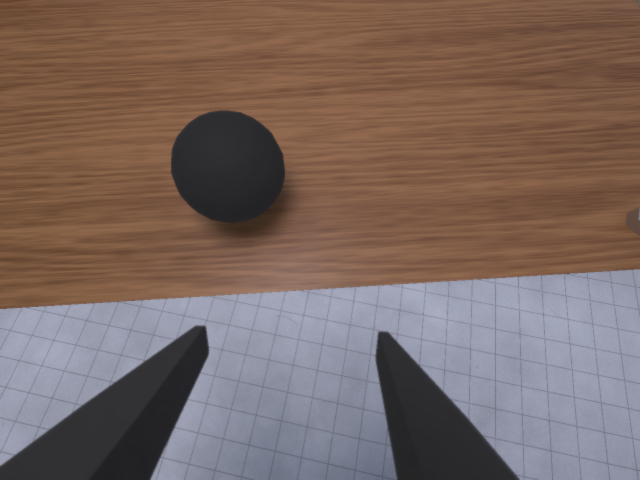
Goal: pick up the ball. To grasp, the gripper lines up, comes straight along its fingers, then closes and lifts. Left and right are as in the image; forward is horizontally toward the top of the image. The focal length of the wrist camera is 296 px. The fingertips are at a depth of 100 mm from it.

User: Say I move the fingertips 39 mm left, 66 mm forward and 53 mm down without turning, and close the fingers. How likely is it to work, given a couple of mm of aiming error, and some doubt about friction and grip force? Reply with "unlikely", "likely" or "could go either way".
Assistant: unlikely
